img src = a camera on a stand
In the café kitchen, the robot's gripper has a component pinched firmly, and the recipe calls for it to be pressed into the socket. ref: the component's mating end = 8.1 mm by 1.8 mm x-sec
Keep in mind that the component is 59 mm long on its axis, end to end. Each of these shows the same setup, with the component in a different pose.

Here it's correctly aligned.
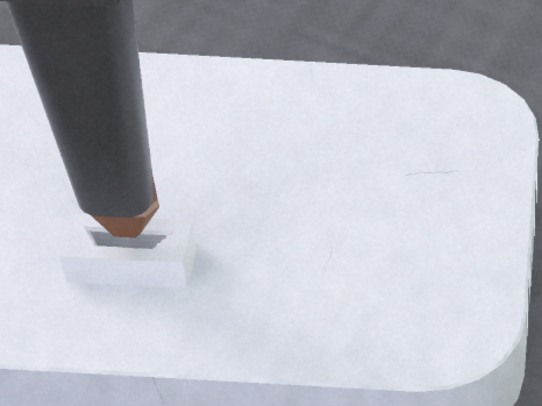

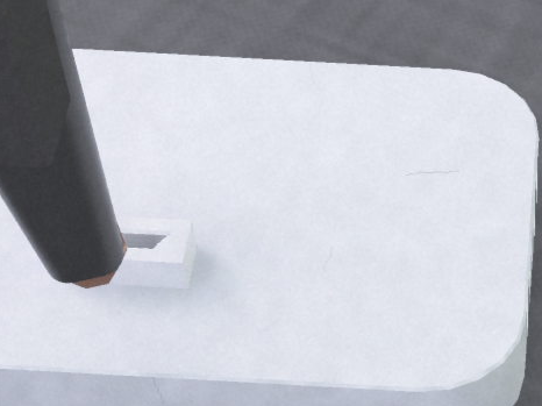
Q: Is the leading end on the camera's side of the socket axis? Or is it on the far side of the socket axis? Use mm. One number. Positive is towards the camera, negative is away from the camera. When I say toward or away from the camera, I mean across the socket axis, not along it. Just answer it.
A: 9

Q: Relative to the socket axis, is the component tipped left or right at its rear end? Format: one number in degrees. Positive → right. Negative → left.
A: -4
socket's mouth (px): (126, 238)
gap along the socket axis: 4 mm

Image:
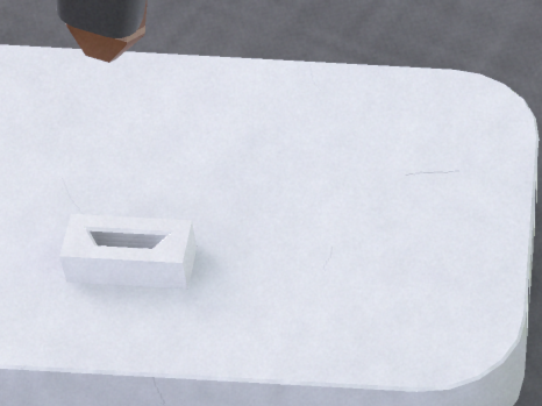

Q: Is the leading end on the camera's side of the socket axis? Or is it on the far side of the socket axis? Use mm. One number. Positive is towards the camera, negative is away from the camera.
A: 1

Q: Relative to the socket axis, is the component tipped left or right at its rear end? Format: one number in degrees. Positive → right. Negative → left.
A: 11
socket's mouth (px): (126, 238)
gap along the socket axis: 26 mm

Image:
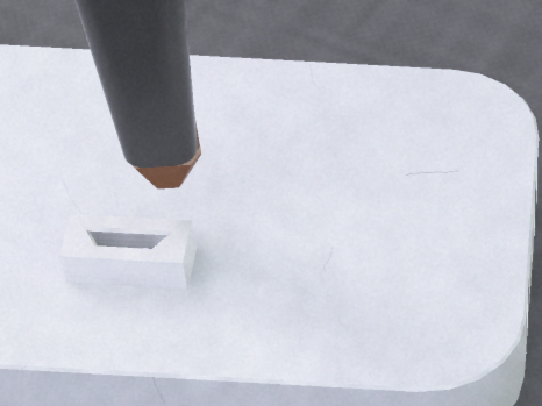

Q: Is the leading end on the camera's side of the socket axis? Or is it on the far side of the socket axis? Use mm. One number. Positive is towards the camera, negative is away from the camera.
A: -5

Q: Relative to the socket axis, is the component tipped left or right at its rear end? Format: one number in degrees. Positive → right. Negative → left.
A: 0
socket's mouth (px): (126, 238)
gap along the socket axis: 1 mm

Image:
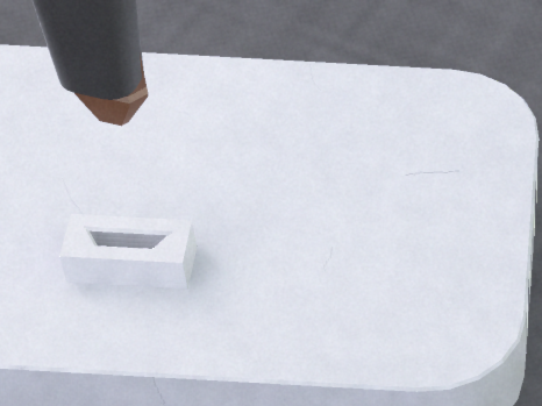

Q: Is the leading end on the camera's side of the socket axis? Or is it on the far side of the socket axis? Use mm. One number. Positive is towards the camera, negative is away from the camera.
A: 3

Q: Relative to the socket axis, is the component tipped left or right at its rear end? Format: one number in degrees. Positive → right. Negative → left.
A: 0
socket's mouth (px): (126, 238)
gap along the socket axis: 20 mm

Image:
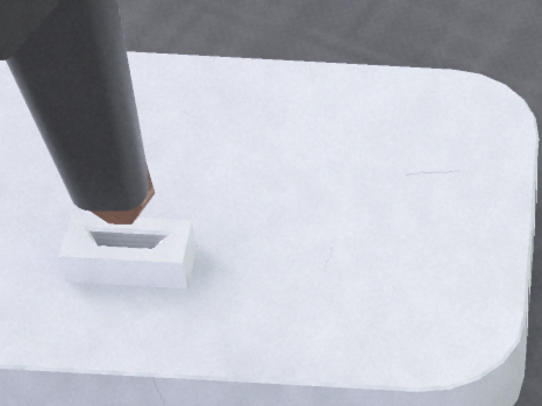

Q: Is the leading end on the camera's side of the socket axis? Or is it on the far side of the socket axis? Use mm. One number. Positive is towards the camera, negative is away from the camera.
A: 4

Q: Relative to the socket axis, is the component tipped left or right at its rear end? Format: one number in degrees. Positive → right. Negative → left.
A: -3
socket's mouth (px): (126, 238)
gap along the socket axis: 7 mm

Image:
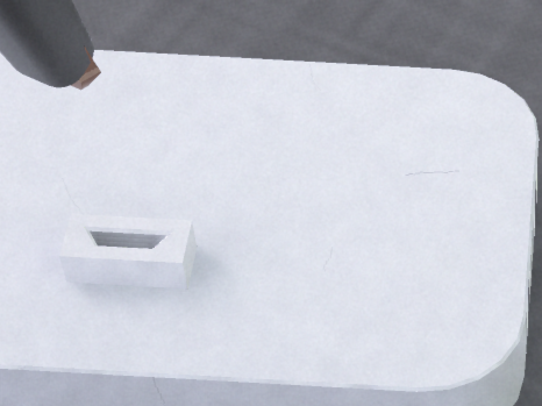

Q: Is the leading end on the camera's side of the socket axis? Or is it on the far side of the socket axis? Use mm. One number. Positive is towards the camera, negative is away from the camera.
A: 1

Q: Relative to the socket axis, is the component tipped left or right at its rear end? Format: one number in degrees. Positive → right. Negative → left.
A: -11
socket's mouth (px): (126, 238)
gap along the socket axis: 24 mm

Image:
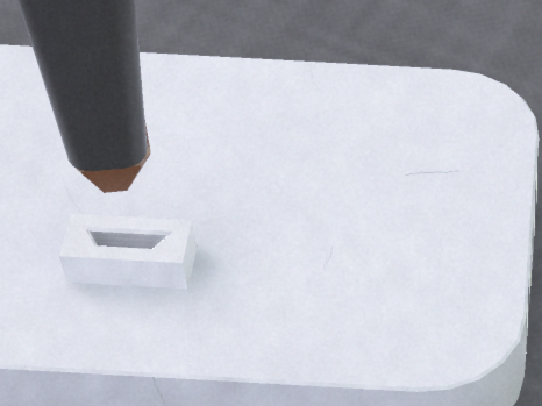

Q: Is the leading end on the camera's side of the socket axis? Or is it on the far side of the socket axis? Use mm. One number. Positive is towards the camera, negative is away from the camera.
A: 4

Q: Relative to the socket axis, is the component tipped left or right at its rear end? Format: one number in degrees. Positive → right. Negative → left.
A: 1
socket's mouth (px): (126, 238)
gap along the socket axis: 12 mm
